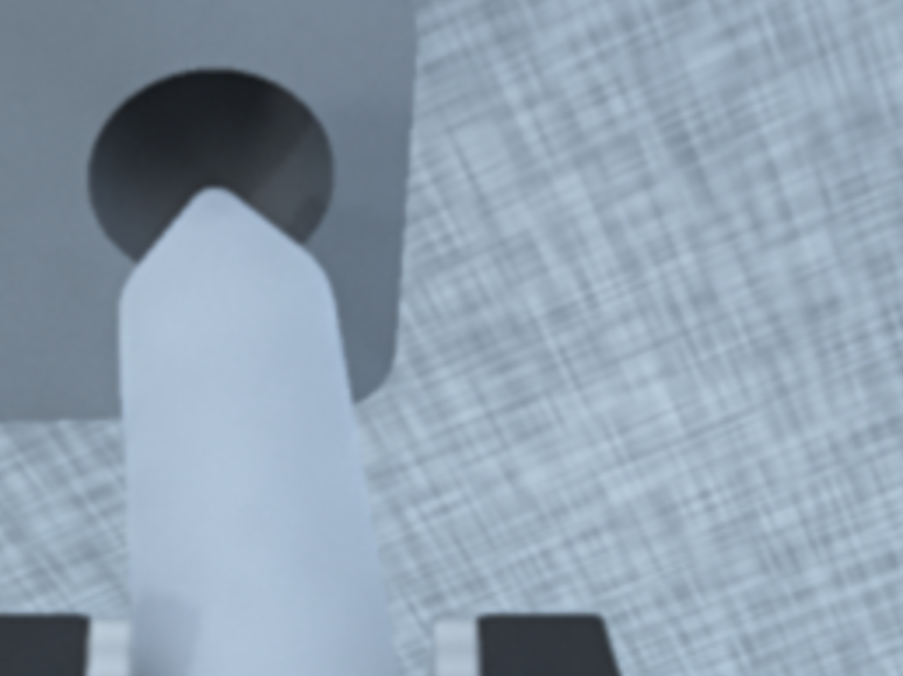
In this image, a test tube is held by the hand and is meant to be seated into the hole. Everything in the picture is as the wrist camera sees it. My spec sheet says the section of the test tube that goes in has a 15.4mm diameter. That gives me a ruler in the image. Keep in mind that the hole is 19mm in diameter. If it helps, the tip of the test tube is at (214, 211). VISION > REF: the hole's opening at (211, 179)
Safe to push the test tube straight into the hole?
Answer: Not yet. Move the test tube 1.3 mm towards the camera. Then push it straight in.
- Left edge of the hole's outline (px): (88, 192)
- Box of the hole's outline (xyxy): [87, 68, 334, 282]
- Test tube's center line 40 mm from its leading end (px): (254, 564)
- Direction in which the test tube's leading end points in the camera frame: [-0.09, -0.67, 0.74]
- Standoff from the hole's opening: 2.4 mm
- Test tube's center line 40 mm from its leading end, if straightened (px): (251, 561)
